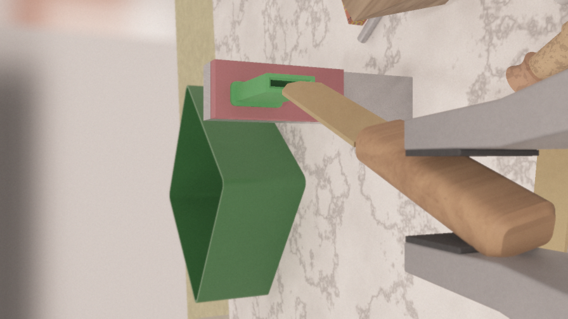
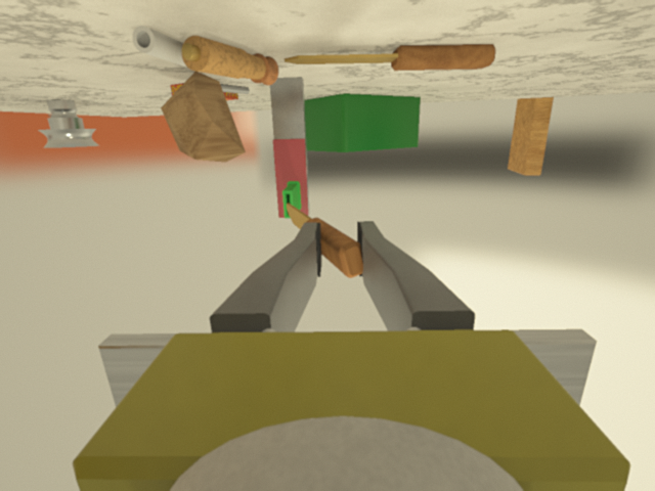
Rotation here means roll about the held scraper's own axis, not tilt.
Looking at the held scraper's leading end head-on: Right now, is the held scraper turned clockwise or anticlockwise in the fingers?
clockwise
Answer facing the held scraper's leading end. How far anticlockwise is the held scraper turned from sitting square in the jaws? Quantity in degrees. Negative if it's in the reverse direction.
-14
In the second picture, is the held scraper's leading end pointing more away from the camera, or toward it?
away
